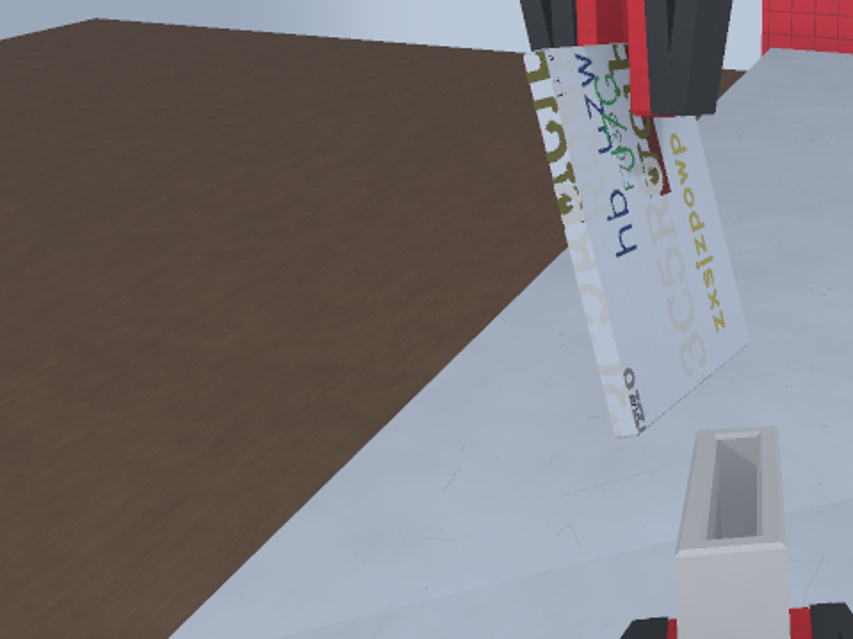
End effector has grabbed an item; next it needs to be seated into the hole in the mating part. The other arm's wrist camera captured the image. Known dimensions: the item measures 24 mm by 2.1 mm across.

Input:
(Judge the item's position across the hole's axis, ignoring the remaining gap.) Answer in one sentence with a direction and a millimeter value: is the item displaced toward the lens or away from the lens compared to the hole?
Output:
It is displaced 2.5 mm toward the lens.
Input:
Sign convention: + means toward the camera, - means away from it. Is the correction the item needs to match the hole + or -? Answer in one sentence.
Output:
The correction is -.
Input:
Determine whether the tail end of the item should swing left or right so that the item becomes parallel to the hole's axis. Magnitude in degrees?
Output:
right, 11 degrees
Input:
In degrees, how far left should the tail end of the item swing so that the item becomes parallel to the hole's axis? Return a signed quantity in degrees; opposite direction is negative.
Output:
-11
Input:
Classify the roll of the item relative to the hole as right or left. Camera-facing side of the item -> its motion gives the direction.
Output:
left
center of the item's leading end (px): (691, 386)
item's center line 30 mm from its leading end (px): (613, 67)
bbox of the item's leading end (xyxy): [615, 343, 750, 439]
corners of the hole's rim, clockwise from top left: (717, 435), (756, 432), (756, 533), (705, 537)
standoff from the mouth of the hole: 0.0096 m
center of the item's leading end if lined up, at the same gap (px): (730, 375)
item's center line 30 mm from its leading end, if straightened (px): (677, 58)
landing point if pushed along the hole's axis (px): (695, 491)
